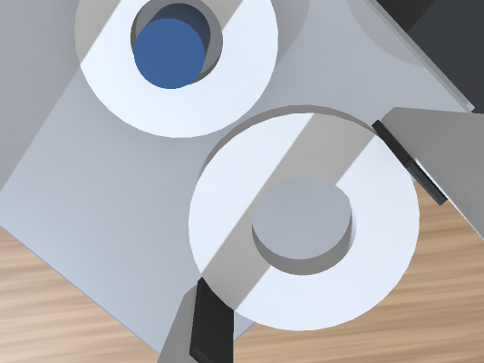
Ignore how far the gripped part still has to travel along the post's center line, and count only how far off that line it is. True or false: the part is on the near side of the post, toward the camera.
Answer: False
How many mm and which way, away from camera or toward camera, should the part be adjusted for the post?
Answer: 27 mm toward the camera.
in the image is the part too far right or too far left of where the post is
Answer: too far right
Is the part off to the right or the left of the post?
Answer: It's off to the right.
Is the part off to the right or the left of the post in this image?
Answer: The right
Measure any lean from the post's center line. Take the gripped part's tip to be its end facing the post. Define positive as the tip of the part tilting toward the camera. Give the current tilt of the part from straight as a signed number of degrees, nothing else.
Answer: -3
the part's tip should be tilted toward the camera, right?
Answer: yes
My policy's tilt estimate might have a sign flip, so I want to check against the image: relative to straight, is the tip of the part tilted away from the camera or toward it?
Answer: The tip is tilted away from the camera.
